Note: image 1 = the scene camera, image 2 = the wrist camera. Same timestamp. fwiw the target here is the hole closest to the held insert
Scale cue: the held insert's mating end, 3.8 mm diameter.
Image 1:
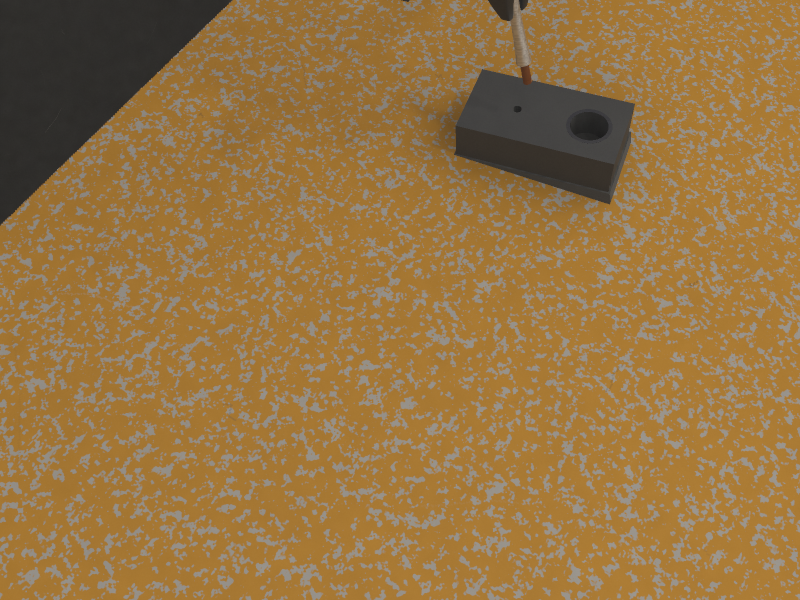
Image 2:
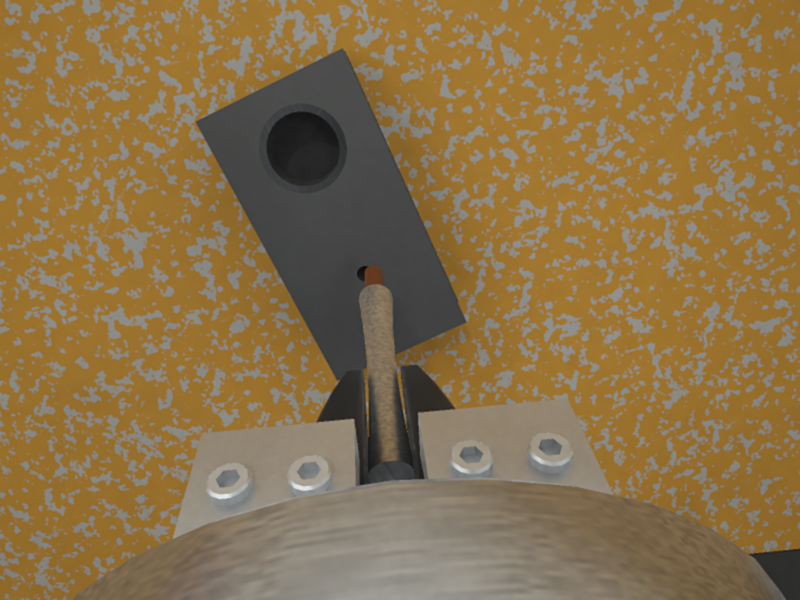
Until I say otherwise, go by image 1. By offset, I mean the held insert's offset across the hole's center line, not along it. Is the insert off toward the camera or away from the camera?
toward the camera
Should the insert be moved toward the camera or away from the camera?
away from the camera
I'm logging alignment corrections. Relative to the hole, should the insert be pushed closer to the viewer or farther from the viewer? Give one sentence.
It should be pushed farther from the viewer.
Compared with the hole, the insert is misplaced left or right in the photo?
Right
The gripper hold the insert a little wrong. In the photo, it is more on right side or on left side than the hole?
Right side
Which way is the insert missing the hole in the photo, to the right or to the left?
It's missing it to the right.
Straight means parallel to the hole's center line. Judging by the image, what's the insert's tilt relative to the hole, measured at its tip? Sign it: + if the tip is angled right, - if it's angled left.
12.2°
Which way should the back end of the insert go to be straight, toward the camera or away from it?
Toward the camera, by 9.2°.
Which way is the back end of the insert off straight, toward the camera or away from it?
Away from the camera, by 9.2°.
